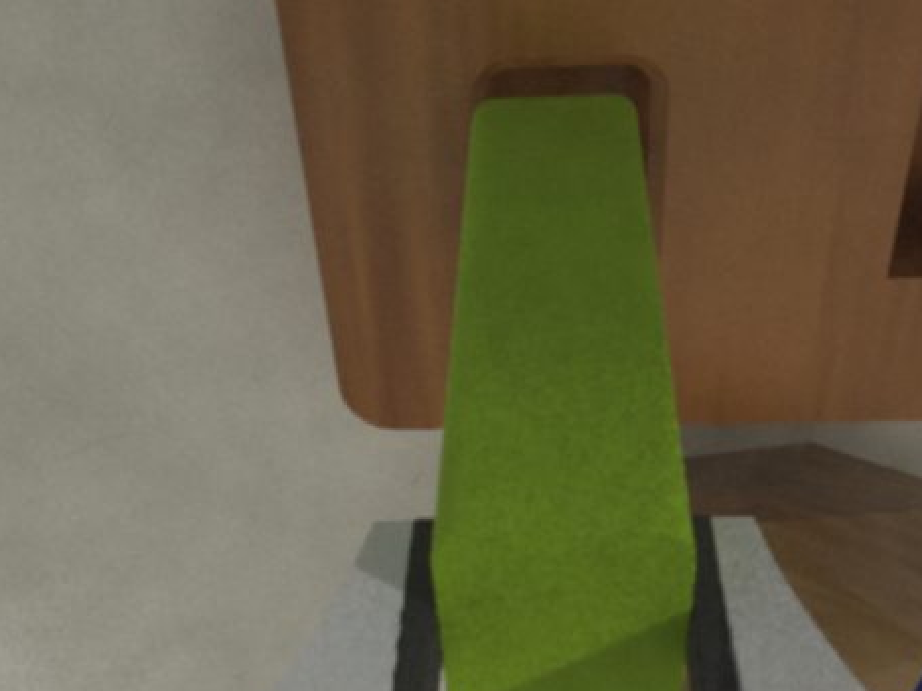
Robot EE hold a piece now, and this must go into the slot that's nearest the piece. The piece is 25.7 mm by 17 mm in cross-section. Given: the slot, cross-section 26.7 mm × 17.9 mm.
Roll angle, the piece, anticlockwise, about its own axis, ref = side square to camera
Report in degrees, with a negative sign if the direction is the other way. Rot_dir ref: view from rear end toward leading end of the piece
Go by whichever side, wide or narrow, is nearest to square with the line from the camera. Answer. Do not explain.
0
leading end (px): (555, 209)
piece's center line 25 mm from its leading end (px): (557, 344)
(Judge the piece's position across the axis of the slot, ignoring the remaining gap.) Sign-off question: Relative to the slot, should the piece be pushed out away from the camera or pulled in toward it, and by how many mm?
Out away from the camera, 1.0 mm
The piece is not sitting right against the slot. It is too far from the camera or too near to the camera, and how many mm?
Too near to the camera, by 1.0 mm.
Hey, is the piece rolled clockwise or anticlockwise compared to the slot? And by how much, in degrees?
0°
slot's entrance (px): (569, 186)
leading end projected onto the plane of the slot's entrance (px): (555, 178)
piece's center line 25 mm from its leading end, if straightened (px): (557, 345)
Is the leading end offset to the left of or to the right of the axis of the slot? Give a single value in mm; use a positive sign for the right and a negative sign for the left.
-1.6
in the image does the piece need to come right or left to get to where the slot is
right
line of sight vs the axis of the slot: 29°
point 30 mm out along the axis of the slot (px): (574, 341)
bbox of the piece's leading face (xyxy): [470, 93, 638, 310]
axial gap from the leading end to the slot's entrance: 7.0 mm
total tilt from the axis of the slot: 0°
